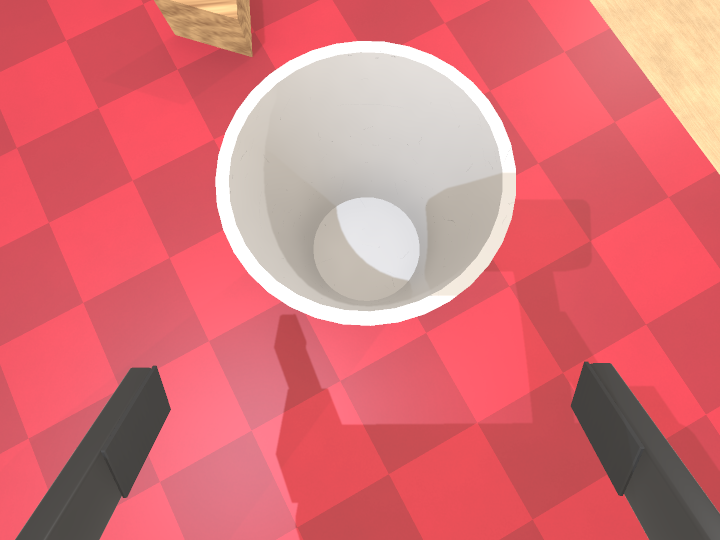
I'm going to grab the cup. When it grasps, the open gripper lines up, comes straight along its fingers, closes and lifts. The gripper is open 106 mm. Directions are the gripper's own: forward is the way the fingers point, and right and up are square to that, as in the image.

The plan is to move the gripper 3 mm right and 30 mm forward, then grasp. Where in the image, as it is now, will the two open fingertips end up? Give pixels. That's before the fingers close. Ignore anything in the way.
(212, 319) and (547, 315)

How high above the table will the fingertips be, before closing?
56 mm

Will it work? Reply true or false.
false
